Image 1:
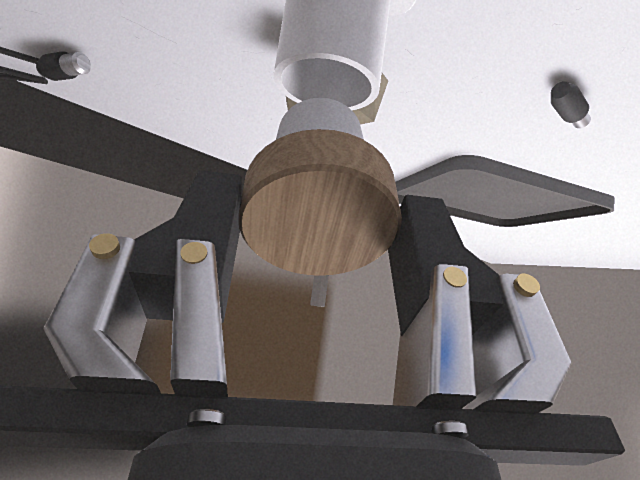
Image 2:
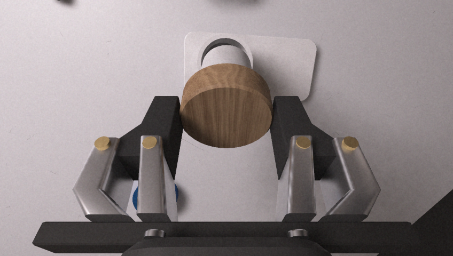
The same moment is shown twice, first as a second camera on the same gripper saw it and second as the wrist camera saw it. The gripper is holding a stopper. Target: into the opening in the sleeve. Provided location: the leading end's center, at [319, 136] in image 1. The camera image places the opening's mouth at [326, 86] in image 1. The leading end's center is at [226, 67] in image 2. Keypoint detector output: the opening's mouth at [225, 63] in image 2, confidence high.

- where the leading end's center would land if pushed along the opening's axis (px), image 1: [327, 83]
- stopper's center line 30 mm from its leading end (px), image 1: [319, 207]
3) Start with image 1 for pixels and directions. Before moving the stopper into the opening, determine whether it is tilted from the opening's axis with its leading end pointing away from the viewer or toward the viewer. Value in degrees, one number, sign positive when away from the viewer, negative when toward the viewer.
33
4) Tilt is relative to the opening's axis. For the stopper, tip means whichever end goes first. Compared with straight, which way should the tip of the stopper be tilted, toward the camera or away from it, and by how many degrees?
Toward the camera, 33°
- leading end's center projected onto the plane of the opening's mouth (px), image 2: [224, 66]
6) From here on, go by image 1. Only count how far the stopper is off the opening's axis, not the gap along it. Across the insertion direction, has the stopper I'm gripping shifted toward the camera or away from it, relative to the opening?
It has shifted toward the camera.
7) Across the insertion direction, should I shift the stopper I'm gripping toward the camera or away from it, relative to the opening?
I should shift it away from the camera.
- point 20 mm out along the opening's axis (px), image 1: [317, 147]
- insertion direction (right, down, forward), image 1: [0.14, -0.98, 0.14]
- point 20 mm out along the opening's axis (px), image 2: [227, 64]
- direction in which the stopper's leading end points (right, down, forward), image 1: [0.00, -0.76, 0.64]
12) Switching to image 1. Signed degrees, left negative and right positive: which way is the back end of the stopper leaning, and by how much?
+5°
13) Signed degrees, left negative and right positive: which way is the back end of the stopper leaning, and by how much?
+5°
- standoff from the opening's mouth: 17.0 mm
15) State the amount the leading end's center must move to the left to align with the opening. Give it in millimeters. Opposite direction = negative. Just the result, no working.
0.3
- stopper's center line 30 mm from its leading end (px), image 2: [226, 108]
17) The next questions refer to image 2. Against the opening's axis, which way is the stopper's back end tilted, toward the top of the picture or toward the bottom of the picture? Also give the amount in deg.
down, 33 deg
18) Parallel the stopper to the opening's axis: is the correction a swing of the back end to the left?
no
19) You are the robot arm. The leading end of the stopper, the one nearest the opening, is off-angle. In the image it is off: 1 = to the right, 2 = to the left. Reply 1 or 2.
1
